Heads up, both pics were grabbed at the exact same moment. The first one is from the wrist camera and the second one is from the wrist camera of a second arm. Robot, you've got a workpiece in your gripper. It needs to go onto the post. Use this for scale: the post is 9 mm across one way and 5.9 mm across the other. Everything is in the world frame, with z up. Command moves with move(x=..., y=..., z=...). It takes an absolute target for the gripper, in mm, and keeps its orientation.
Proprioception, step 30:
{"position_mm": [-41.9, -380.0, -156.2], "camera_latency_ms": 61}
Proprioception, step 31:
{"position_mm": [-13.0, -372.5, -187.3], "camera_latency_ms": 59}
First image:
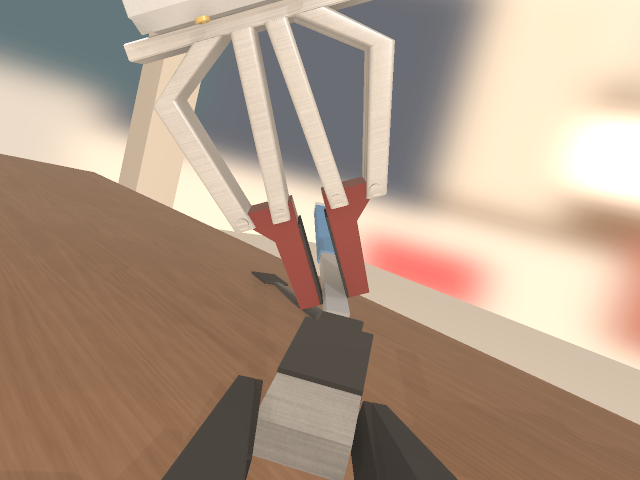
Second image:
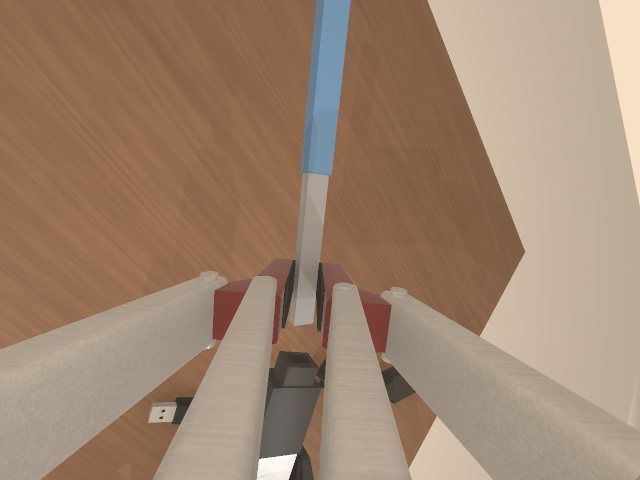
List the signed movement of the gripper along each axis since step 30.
[28.9, 7.5, -31.1]

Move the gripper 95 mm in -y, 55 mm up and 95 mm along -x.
move(x=-108.0, y=-467.5, z=-132.3)
